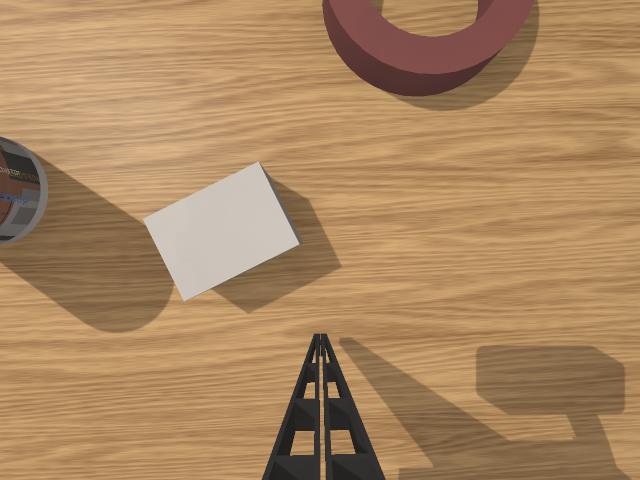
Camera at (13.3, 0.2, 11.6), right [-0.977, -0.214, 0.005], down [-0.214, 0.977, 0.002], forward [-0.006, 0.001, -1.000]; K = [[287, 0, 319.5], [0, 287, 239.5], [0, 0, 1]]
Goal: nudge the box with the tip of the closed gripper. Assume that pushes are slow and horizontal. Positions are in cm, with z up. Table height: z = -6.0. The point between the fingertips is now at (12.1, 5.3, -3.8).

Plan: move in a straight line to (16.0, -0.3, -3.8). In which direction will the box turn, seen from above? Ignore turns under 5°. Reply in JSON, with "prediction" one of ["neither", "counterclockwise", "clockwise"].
{"prediction": "counterclockwise"}
